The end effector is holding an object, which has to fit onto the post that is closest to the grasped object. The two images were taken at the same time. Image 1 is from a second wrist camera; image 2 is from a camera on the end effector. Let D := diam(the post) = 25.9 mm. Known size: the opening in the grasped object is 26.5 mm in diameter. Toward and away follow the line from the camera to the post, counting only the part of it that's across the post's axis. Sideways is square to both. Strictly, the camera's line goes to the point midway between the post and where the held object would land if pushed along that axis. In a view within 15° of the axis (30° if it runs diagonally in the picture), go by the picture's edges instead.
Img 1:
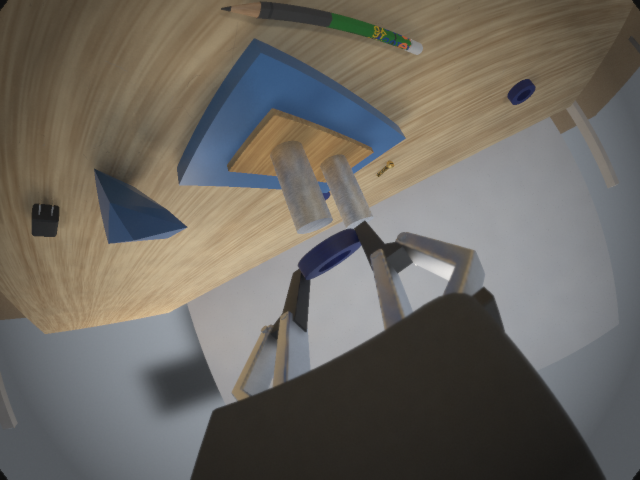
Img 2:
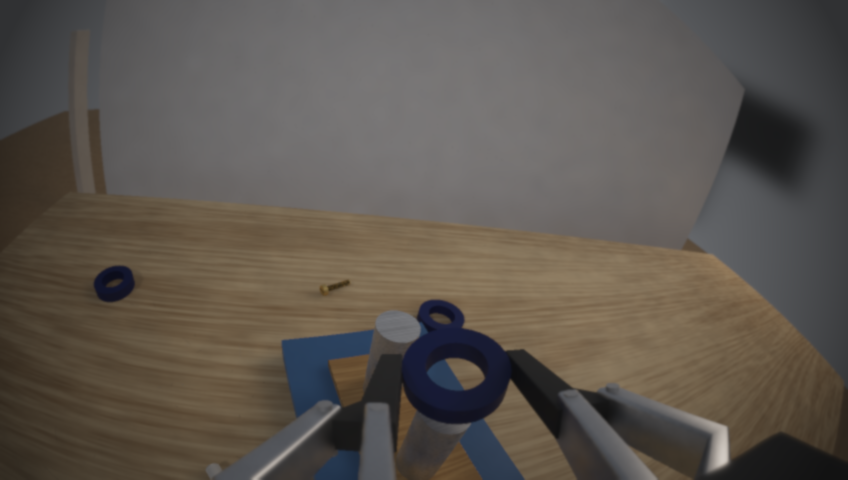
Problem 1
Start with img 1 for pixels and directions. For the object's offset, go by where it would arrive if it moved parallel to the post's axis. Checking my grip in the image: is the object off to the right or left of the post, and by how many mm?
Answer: Right, 1.7 mm
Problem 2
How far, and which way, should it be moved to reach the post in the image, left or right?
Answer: 1.7 mm left
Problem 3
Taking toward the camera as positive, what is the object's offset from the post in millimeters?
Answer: -5.9 mm
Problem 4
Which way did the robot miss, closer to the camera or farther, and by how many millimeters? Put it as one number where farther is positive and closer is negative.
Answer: +5.9 mm
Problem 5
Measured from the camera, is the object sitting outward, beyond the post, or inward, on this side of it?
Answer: Outward
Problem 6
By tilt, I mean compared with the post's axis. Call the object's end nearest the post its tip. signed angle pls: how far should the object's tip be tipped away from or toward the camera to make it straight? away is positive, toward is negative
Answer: -3.7°
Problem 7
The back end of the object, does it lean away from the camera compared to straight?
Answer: No
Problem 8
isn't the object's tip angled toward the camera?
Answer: no
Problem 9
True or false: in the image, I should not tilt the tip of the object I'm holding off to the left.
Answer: True
